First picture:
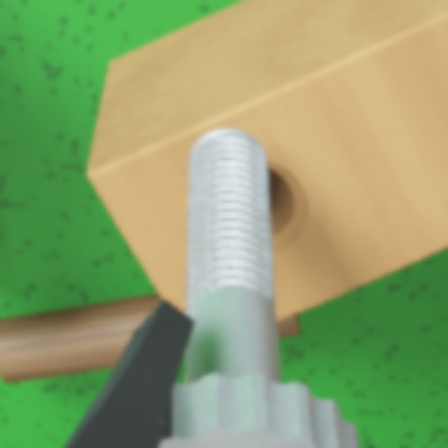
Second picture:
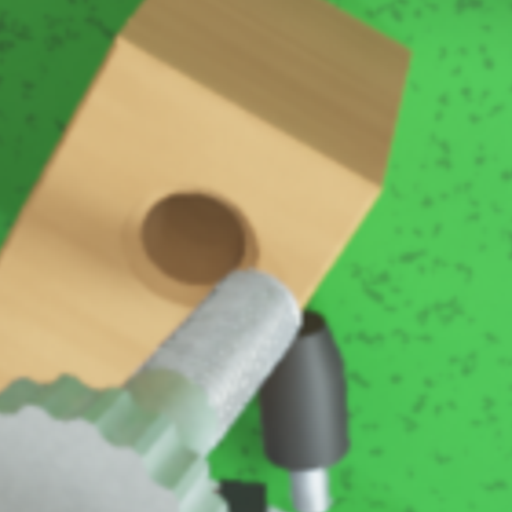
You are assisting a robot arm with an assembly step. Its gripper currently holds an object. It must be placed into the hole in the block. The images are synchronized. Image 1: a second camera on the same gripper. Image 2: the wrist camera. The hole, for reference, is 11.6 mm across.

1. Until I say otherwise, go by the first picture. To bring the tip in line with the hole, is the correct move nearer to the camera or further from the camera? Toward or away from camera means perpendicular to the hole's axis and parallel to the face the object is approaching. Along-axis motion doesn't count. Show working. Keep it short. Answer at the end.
The first picture: tip at (228, 158), hole at (251, 210)
The second picture: tip at (254, 312), hole at (189, 246)
Let g be the gap along the axis, d the offset away from the first picture's camera, and s the offset to the right in the first picture
s ≈ -2.6 mm
In the first picture it looks -6.6 mm out along the axis: 0.47 g + 0.88 d + 0.01 s = -6.6
In the second picture it looks 3.5 mm out along the axis: 0.51 g - 0.42 d + 0.75 s = 3.5
Solving: g = 3.1 mm, d = -9.2 mm
So: further

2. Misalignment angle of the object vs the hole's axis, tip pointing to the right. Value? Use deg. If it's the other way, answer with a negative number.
1

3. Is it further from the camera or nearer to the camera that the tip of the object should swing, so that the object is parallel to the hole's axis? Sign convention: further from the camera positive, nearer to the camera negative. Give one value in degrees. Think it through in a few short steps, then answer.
If it were straight, the object would be seen about 25° from end-on
It's seen about 37° from end-on
Its tail end leans 37 - 25 = 12° further from the camera, so its tip points nearer to the camera
So: 12

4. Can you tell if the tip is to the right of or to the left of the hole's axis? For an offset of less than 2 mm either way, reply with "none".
left

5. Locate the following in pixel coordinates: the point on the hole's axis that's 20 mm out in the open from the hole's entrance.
(257, 289)

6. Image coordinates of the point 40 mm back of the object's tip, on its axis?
(233, 397)

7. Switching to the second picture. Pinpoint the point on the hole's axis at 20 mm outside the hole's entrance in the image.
(144, 344)

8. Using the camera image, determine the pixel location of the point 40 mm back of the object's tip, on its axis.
(117, 473)

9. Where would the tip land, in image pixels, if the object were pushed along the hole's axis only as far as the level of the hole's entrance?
(259, 297)

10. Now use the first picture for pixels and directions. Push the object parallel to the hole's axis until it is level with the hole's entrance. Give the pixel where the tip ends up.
(227, 148)
